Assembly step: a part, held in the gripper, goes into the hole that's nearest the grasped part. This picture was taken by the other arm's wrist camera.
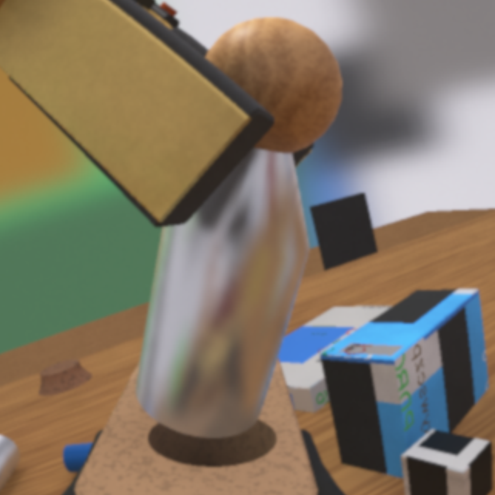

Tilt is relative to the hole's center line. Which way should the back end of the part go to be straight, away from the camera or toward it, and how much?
Away from the camera, 13.5 degrees.
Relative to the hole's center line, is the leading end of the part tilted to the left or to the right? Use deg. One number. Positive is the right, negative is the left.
-11.2
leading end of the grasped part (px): (198, 398)
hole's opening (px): (212, 435)
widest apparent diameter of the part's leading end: 121 px
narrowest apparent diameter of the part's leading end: 69 px
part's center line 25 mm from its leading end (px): (226, 280)
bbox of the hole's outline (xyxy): [147, 410, 276, 466]
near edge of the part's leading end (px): (194, 436)
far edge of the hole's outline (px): (211, 410)
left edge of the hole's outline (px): (148, 435)
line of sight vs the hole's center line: 64.2 degrees
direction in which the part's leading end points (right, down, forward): [-0.19, 0.87, 0.45]
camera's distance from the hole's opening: 10.7 cm
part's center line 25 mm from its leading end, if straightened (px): (198, 268)
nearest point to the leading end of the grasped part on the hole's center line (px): (212, 397)
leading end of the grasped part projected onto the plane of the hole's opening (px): (198, 436)
